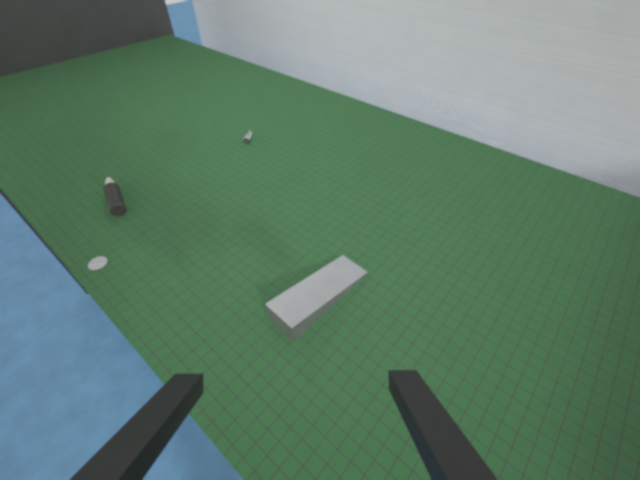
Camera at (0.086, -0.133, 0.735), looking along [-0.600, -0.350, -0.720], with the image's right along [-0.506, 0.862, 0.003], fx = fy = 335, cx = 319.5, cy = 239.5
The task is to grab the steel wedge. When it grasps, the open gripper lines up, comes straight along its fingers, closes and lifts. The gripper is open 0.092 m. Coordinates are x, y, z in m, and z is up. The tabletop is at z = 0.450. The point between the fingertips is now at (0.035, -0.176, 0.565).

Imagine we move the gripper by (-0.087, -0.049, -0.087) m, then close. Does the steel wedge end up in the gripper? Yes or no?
No

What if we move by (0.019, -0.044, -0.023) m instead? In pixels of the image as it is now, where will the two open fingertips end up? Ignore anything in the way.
(131, 387) and (296, 384)

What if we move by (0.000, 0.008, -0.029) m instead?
(227, 410) and (393, 407)

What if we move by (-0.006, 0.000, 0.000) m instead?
(212, 372) and (392, 369)

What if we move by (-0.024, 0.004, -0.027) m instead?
(248, 368) and (402, 365)

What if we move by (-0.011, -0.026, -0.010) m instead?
(188, 348) and (351, 345)

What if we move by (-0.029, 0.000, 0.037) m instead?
(229, 296) and (424, 294)

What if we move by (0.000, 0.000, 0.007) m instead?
(200, 377) and (390, 373)

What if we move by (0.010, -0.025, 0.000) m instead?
(153, 373) and (335, 370)
